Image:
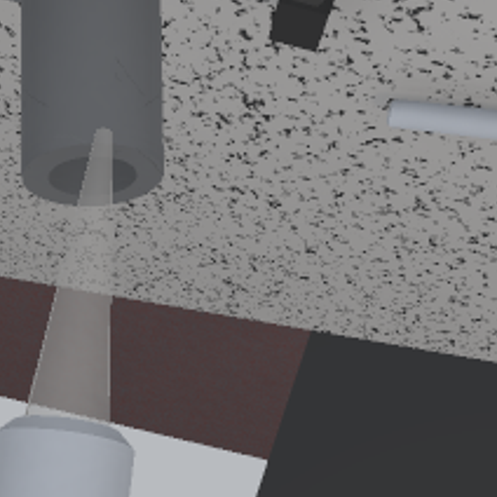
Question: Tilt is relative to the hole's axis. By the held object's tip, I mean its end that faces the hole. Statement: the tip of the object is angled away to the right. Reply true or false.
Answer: true
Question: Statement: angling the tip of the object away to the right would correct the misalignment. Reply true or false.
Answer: false
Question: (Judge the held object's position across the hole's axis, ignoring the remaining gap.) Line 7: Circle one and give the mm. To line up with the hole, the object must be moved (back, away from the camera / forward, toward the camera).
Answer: Back, away from the camera, 7.0 mm
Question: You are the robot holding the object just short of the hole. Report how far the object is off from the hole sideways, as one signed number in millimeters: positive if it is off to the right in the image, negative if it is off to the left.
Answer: +0.9 mm
